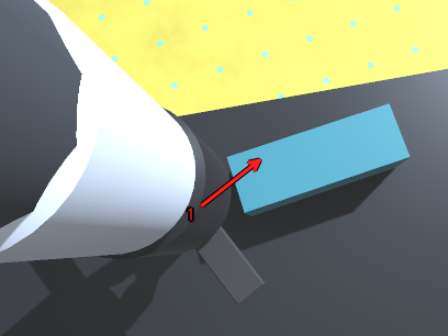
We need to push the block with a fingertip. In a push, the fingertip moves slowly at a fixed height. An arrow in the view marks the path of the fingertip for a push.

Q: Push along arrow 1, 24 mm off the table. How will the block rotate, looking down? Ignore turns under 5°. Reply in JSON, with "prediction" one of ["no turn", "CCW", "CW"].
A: {"prediction": "CW"}
